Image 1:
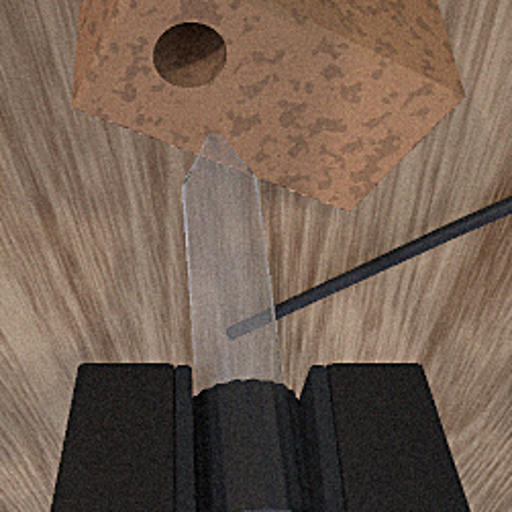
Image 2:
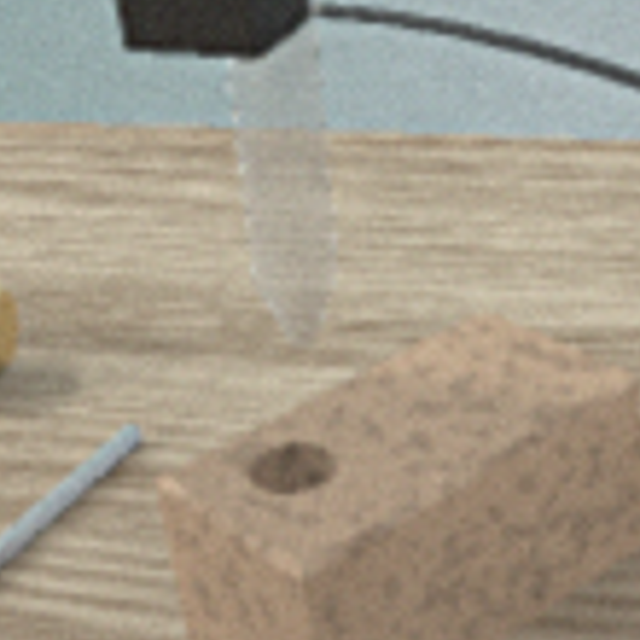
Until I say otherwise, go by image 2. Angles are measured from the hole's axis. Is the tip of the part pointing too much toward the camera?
Yes
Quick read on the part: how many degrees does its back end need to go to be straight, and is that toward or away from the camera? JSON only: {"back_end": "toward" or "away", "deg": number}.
{"back_end": "toward", "deg": 1.8}
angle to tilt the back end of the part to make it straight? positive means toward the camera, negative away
+1.8°
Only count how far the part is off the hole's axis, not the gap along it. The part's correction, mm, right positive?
-3.3 mm
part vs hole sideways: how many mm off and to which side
3.3 mm, right
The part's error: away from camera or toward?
Away from the camera.
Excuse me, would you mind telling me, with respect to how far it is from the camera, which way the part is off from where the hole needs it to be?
Too far from the camera
